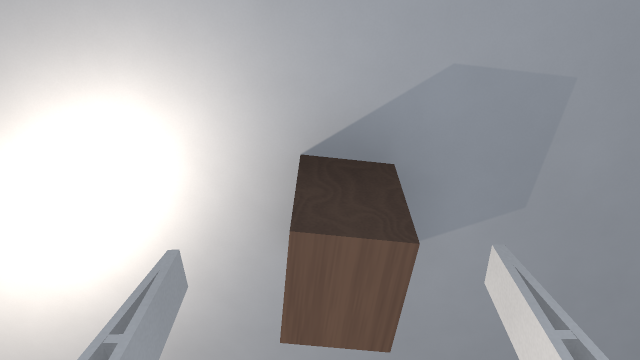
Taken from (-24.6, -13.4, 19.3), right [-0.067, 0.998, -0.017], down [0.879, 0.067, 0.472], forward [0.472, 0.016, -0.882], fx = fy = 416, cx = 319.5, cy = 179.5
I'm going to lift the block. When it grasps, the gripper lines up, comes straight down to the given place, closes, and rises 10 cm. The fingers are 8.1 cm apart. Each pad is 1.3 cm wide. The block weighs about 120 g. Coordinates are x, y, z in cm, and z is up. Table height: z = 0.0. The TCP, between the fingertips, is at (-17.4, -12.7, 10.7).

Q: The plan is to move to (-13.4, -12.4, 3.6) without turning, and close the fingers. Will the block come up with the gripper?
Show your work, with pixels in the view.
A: Open fingertips: (244, 235) and (420, 233)
Their height above the table: 3.6 cm
Way in: clear.
The fingers overlap it by 3.1 cm from their tips.
Width at the pads: 4.9 cm
Once gripped, the pads press on it about 5° from head-on.
Weight: about 120 g
Center of mass: (341, 245), 0.8 cm horizontally from the middle of where it's gripped
The pads can hold that.
Answer: Yes.
